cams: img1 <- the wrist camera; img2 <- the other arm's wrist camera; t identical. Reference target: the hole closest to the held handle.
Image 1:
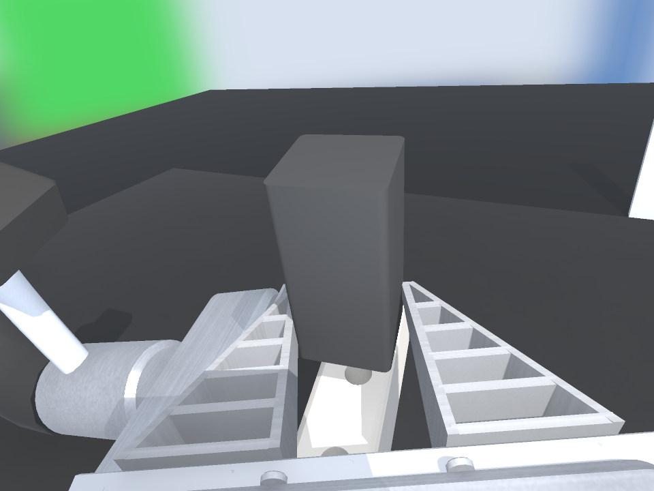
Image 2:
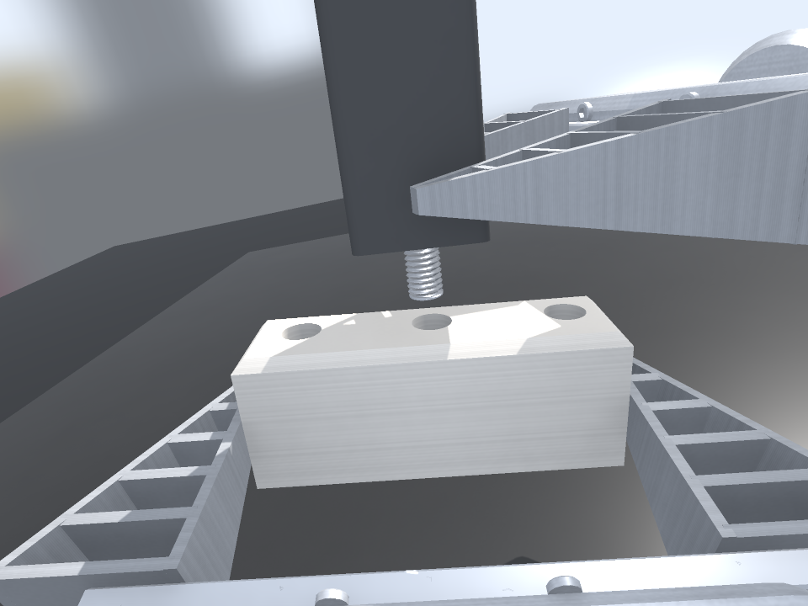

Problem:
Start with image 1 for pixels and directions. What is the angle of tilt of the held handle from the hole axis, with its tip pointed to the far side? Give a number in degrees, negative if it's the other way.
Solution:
-1

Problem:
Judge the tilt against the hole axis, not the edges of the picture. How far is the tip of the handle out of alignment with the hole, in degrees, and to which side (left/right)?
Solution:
2 degrees, left

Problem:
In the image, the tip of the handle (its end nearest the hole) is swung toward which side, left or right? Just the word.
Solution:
left

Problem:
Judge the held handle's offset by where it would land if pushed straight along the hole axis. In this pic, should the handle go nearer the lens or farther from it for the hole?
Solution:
Nearer

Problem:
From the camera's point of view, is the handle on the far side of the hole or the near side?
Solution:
The far side
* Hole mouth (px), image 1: (358, 373)
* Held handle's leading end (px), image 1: (356, 358)
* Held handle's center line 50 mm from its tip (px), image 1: (344, 235)
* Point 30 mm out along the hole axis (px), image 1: (349, 312)
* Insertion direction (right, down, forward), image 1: [0.14, 0.78, 0.61]
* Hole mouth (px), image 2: (431, 321)
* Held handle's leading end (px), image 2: (426, 295)
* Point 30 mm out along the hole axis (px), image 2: (422, 190)
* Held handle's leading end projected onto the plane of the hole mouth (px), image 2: (428, 322)
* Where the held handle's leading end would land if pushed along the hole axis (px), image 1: (358, 370)

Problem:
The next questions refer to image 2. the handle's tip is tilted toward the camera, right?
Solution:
yes
